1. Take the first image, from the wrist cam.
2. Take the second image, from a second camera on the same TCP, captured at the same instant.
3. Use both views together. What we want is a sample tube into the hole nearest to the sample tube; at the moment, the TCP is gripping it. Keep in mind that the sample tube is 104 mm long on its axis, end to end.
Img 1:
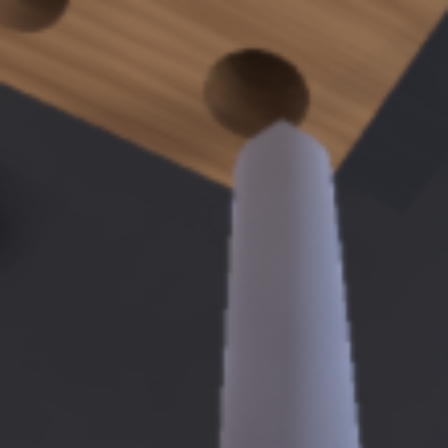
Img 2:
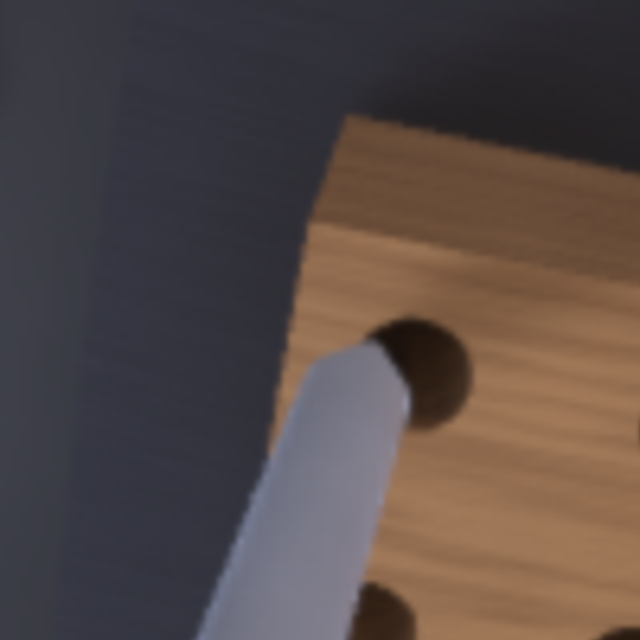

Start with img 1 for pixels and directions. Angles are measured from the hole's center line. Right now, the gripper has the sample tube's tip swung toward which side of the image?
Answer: Left
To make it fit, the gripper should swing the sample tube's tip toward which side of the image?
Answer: Right
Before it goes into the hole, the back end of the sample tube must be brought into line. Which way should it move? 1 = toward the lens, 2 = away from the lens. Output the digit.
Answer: 2
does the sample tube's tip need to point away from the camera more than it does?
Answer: no
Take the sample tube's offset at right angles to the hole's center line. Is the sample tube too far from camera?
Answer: Yes
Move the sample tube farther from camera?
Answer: No
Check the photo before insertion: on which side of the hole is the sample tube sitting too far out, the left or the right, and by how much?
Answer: The right, 5 mm
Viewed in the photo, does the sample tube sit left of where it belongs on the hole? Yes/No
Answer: No
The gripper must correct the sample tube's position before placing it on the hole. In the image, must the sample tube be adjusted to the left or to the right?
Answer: To the left
